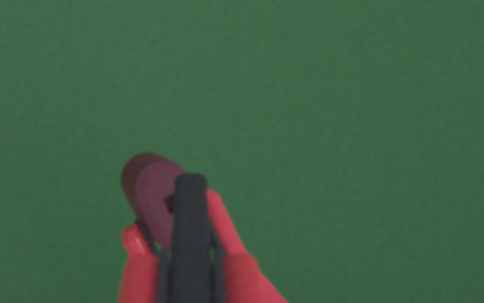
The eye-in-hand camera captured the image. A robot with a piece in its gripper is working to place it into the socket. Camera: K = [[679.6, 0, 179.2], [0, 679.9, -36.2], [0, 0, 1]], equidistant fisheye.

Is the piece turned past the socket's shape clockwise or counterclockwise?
clockwise
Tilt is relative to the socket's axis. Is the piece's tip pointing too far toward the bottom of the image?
No
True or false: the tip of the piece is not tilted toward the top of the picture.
False
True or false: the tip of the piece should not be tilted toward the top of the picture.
True
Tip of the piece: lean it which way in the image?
Left
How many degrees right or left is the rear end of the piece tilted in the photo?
19° left.
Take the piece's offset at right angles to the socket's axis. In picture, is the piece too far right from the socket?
No
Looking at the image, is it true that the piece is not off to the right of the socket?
Yes
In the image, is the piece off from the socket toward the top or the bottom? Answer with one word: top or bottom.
top
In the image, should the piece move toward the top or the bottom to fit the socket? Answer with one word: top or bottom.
bottom
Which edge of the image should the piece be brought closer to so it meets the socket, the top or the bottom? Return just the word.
bottom
